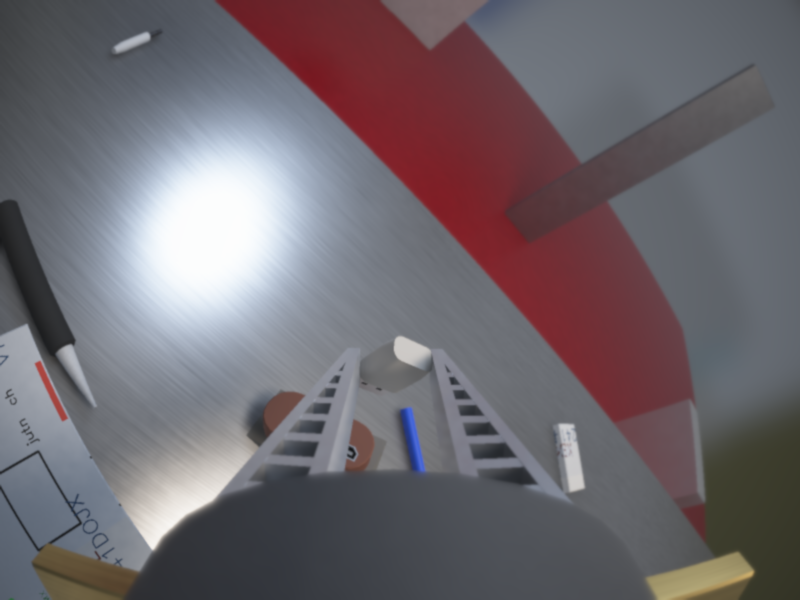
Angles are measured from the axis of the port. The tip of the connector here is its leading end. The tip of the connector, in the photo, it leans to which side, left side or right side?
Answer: left
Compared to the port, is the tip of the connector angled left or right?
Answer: Left.
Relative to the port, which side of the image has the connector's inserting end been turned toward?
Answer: Left
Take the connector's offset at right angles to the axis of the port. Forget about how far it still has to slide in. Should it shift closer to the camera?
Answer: Yes
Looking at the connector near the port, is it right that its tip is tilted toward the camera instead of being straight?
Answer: No
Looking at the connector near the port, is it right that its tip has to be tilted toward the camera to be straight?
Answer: Yes
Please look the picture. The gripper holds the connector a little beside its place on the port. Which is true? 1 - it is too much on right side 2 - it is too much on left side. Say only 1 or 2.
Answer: 1
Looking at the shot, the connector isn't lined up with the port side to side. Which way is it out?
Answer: Right
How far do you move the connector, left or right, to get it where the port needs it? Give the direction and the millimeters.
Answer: 4.6 mm left
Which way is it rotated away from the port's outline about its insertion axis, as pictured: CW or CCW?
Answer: CCW
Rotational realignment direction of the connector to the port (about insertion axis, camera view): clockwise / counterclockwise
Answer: clockwise
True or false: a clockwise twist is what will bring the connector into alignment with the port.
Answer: True
